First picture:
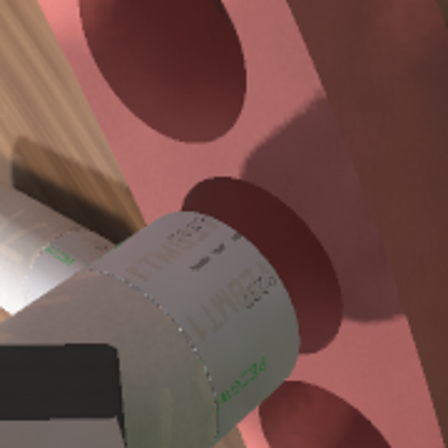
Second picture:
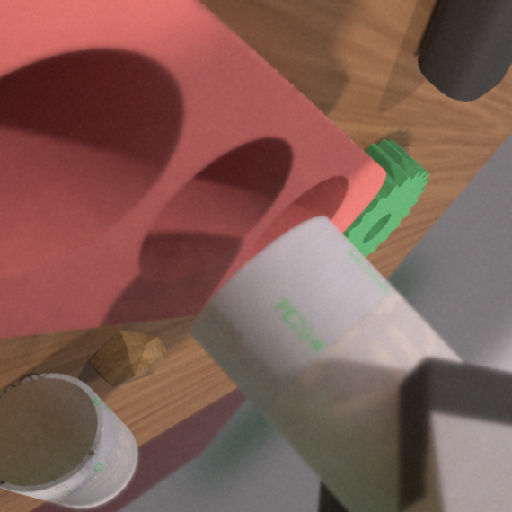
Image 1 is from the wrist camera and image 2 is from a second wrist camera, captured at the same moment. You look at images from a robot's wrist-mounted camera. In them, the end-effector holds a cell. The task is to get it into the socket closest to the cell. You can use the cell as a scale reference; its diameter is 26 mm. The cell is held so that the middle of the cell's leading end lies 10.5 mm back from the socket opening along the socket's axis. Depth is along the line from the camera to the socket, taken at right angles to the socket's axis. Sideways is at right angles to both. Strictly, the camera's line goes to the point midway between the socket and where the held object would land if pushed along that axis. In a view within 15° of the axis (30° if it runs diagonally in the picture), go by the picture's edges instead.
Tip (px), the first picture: [217, 302]
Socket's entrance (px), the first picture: [257, 269]
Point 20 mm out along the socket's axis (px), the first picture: [155, 355]
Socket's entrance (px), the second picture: [221, 211]
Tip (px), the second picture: [261, 275]
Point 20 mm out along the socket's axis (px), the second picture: [316, 305]
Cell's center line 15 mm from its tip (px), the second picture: [329, 350]
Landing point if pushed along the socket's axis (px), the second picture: [213, 227]
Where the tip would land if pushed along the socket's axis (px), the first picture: [268, 258]
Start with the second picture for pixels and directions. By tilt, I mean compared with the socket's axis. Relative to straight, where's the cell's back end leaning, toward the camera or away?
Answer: It's leaning away from the camera.
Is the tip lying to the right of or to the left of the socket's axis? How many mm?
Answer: Left, 3 mm
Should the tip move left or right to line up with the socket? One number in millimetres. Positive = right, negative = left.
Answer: 3
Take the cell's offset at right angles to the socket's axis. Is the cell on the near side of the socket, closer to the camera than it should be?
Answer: No
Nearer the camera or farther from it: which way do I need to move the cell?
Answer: Nearer the camera.
